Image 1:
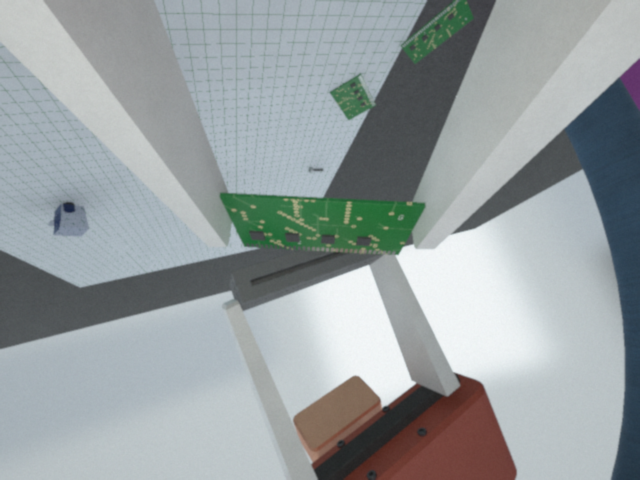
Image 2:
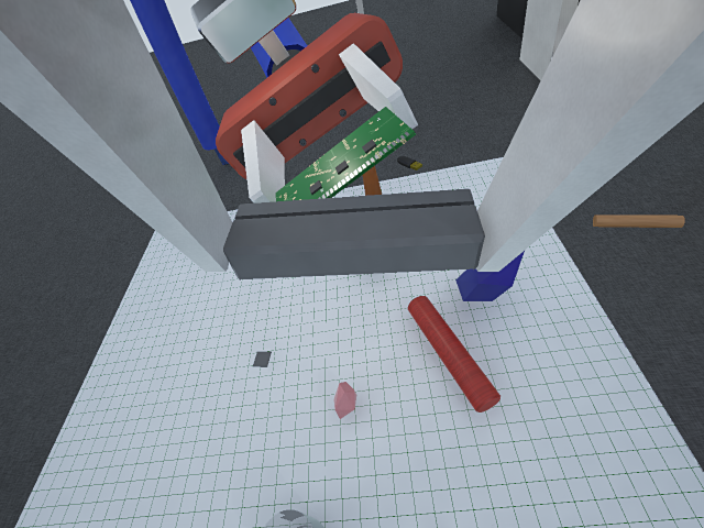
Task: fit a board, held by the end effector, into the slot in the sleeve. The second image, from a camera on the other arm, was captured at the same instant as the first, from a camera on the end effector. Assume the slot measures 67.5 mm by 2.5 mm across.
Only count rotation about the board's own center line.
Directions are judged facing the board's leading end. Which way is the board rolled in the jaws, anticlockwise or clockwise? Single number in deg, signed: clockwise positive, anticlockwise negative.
-3
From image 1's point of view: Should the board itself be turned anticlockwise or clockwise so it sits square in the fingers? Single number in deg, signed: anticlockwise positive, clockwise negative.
3
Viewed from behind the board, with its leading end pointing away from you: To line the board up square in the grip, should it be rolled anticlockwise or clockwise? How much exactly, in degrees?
3° anticlockwise
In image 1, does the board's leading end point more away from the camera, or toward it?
Away
